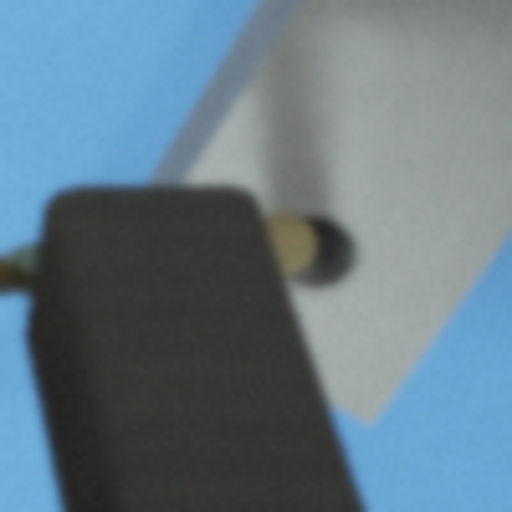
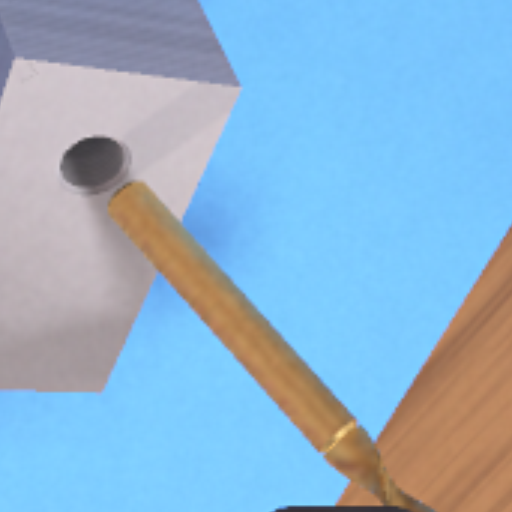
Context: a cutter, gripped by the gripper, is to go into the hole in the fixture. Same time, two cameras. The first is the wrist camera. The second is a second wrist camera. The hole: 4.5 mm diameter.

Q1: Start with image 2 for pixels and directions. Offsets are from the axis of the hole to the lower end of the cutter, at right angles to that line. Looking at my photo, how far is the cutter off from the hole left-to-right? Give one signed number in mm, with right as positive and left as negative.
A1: +1.1 mm
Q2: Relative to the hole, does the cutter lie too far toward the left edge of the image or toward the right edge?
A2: It lies too far toward the right edge.
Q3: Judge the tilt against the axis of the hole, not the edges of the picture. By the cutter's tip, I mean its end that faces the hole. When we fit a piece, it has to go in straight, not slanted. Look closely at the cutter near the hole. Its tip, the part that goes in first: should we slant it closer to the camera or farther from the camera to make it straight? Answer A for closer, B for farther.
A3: B
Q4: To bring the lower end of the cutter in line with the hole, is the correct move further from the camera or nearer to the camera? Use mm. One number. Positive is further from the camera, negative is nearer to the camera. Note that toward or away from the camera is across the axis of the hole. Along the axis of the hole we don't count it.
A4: -1.8
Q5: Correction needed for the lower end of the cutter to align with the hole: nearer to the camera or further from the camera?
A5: Nearer
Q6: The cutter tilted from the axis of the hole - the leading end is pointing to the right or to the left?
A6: Left
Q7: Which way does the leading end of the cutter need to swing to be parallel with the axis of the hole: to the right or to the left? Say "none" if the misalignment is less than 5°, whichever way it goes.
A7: Right
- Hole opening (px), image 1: [314, 256]
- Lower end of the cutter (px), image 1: [289, 242]
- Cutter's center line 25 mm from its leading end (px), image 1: [70, 271]
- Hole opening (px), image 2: [94, 165]
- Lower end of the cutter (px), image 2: [123, 194]
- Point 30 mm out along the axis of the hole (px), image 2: [228, 506]
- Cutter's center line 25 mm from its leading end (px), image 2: [364, 466]
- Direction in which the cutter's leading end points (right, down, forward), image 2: [-0.65, -0.73, 0.21]
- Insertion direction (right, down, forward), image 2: [-0.31, -0.73, 0.61]
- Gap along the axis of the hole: 1.8 mm
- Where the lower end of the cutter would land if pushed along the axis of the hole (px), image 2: [116, 177]
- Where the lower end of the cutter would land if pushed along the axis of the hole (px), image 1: [290, 228]
